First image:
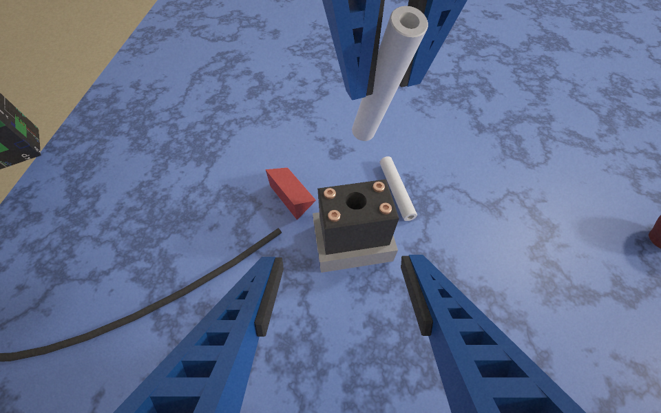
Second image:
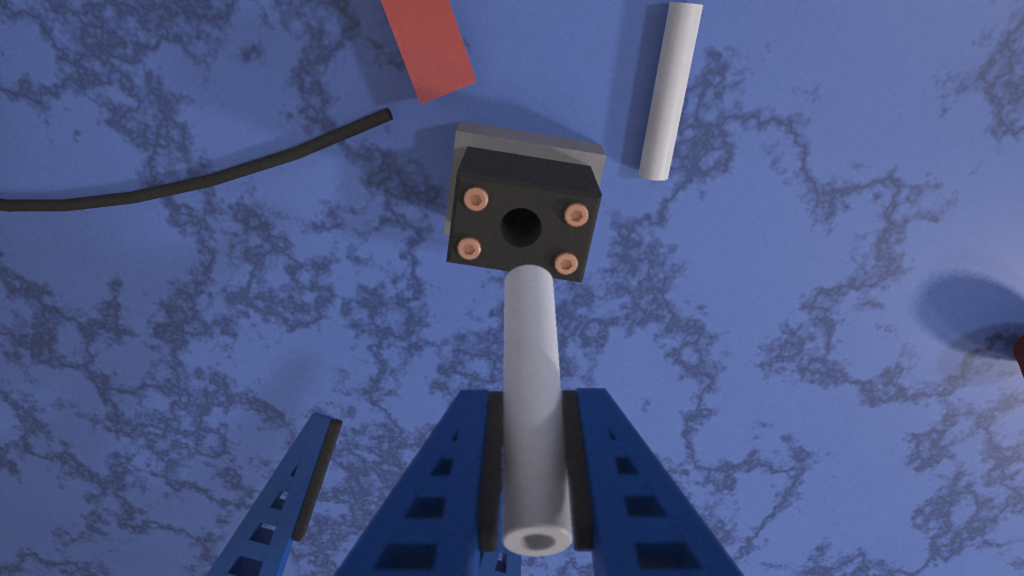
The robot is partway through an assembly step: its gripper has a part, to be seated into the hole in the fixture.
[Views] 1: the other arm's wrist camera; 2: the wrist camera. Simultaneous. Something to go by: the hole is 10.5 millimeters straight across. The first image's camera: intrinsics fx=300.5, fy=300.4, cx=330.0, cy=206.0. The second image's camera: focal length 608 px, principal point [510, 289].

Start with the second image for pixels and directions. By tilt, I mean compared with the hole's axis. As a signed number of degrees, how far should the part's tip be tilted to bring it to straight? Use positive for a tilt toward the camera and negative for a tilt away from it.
-18°
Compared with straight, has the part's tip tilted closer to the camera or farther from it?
Closer to the camera.
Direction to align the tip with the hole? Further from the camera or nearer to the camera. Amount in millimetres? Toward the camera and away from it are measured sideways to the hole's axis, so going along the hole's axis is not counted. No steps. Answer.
3.9 mm further
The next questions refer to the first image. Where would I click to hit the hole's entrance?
[356, 200]
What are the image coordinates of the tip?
[363, 130]
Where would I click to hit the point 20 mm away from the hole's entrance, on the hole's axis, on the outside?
[358, 174]
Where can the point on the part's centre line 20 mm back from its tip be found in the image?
[377, 98]
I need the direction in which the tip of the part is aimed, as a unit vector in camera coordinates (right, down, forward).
[-0.11, 0.27, 0.96]
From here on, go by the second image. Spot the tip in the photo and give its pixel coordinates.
[528, 283]
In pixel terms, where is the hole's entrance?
[520, 227]
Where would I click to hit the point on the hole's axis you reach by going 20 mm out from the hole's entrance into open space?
[520, 258]
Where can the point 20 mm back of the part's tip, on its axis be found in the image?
[531, 367]
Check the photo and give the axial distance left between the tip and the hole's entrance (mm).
41.7
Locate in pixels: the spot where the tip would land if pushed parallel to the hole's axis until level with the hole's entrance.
[527, 213]
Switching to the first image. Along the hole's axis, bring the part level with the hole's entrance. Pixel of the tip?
[356, 193]
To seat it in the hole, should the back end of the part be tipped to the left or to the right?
left
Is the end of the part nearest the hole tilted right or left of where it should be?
left
